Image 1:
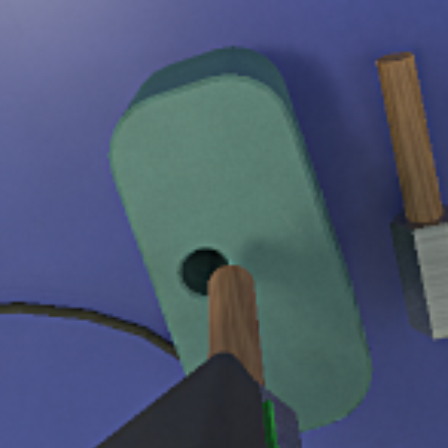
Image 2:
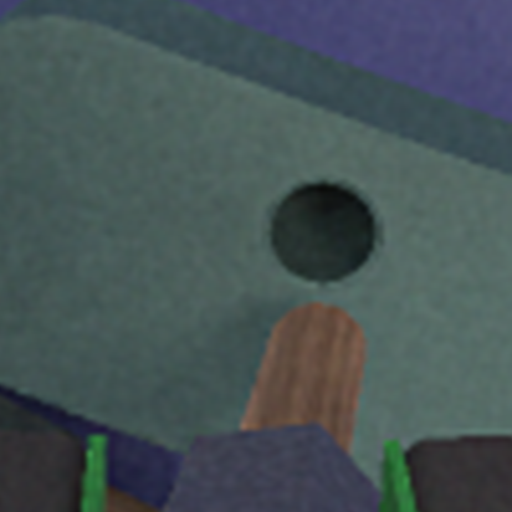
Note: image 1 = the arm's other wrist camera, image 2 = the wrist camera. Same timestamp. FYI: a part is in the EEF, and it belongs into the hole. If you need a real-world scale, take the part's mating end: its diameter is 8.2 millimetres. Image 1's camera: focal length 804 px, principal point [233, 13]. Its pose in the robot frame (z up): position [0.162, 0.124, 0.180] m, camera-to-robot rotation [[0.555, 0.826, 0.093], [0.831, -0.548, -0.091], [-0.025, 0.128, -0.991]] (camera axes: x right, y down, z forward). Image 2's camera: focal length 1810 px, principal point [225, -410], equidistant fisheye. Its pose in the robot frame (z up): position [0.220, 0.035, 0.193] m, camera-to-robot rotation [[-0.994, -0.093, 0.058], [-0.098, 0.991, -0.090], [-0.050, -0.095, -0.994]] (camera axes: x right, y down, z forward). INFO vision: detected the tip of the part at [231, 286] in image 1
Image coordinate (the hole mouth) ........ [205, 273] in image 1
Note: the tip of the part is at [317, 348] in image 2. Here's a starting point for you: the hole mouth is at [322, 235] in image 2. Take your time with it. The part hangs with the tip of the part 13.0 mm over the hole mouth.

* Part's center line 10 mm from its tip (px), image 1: [233, 317]
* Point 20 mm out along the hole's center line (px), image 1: [198, 326]
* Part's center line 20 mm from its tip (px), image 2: [297, 433]
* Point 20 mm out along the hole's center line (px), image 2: [323, 298]
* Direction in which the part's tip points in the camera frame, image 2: [0.12, 0.09, 0.99]
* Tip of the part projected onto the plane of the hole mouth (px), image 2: [317, 303]
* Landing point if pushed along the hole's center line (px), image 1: [233, 254]

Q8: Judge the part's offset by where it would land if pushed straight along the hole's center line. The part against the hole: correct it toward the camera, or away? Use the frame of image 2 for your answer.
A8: toward the camera

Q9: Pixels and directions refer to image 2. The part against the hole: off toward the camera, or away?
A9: away

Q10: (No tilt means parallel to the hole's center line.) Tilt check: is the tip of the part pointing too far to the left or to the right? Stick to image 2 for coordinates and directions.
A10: right

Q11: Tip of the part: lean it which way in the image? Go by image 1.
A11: Right

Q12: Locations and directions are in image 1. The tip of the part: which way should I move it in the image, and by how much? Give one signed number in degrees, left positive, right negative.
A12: -3°

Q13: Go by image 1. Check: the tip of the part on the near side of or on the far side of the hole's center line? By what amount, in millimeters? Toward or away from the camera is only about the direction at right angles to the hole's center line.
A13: 4 mm to the near side

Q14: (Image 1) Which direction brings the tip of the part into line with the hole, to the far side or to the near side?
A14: Far side
